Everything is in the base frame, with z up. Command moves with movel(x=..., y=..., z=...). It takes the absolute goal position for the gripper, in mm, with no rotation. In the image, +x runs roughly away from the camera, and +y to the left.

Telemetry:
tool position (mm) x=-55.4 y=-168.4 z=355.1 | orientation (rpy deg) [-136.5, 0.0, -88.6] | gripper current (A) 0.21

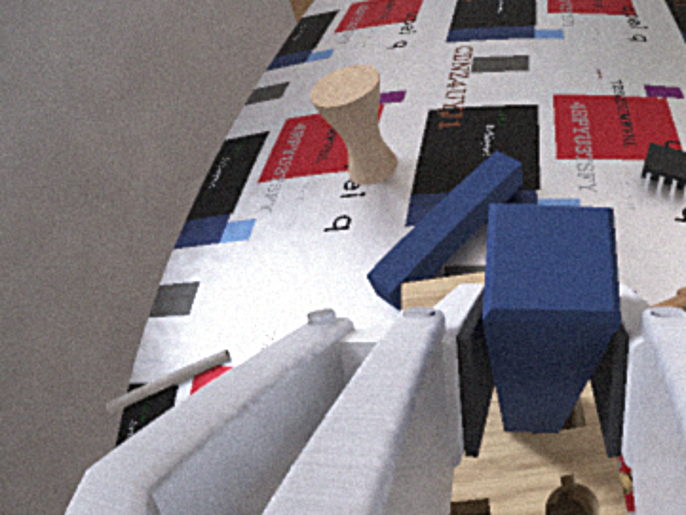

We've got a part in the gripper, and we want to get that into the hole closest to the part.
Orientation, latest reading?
[-136.5, 0.0, -88.6]

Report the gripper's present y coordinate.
-168.4 mm
